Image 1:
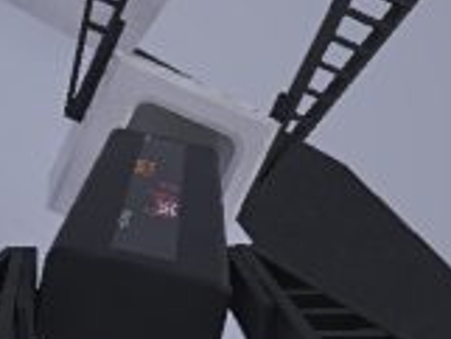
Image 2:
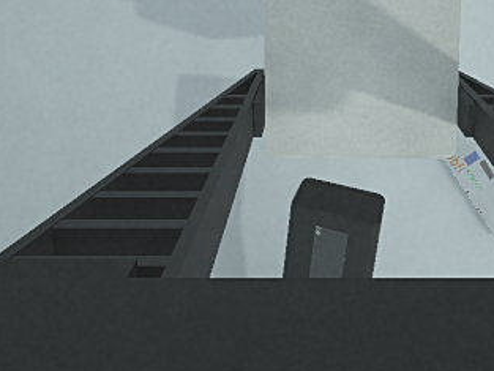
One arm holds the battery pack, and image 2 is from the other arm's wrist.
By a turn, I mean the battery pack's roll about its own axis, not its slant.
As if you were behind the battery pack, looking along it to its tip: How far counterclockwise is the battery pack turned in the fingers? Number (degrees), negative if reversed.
-11.4

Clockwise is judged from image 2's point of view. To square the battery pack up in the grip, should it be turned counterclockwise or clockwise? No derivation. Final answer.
Clockwise

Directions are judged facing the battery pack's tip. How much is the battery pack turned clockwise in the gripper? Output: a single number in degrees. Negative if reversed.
-11.4
